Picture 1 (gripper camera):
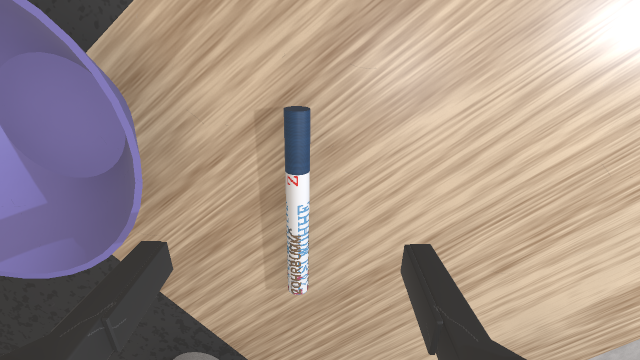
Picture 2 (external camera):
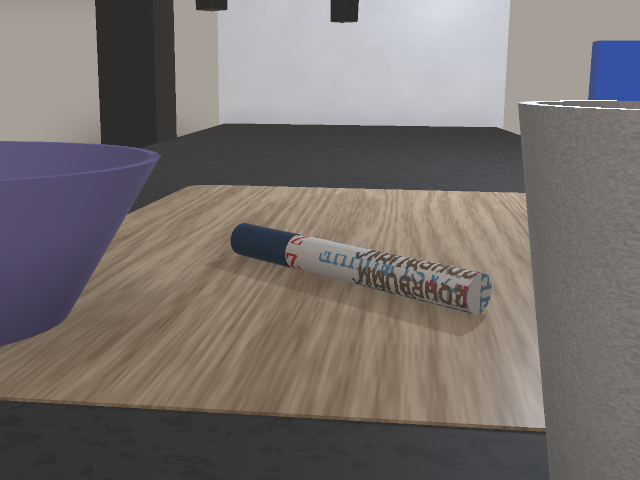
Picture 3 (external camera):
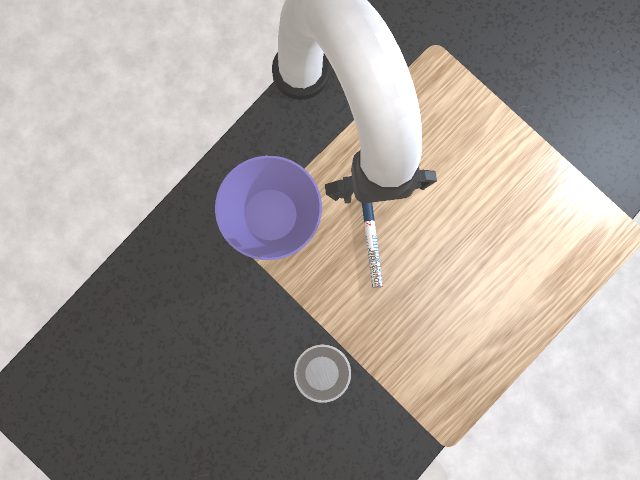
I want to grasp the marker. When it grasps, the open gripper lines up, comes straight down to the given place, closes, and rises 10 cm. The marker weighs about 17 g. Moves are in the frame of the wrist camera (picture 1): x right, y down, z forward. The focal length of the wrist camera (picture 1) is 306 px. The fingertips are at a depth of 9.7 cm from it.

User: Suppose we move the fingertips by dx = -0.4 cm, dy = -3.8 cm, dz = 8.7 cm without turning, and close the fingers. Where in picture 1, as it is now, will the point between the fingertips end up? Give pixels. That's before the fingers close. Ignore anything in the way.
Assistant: (295, 156)

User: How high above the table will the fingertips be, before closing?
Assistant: 1.9 cm

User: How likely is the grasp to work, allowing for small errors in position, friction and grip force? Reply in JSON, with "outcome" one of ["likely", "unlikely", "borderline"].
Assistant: {"outcome": "unlikely"}
